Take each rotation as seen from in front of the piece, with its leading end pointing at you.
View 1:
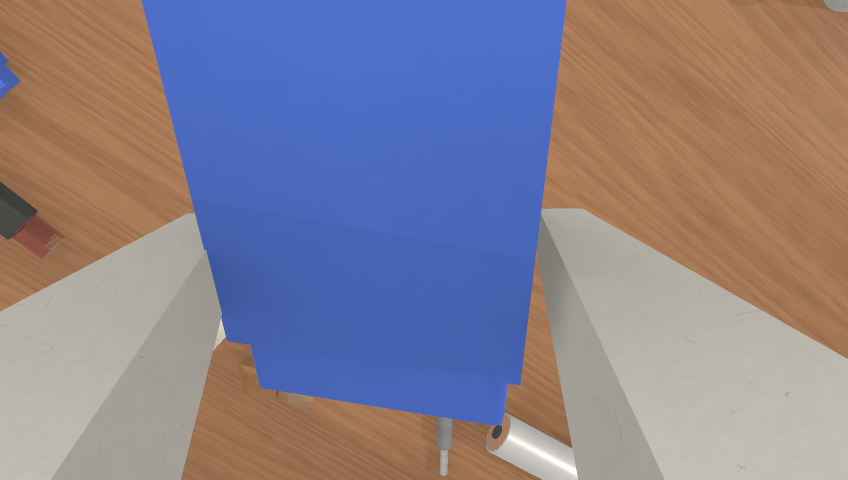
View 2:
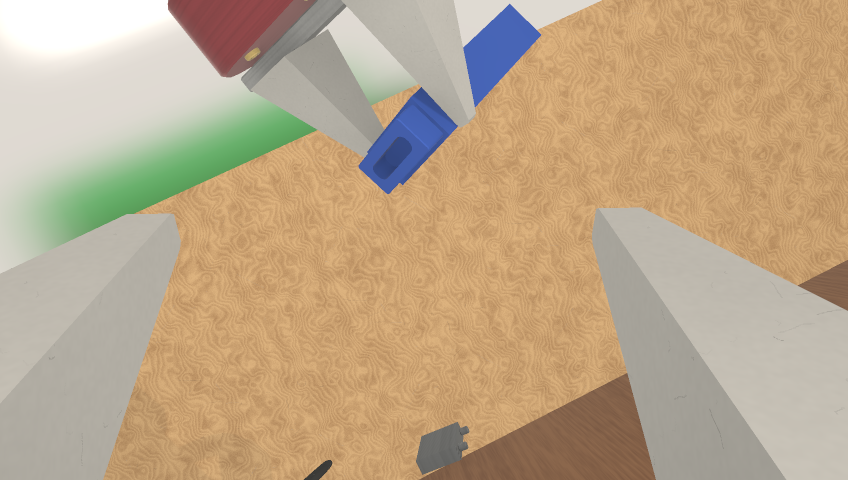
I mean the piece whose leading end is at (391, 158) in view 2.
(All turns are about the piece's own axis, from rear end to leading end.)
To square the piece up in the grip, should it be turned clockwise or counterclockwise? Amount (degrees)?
12.4 degrees clockwise
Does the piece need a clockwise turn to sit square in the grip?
yes
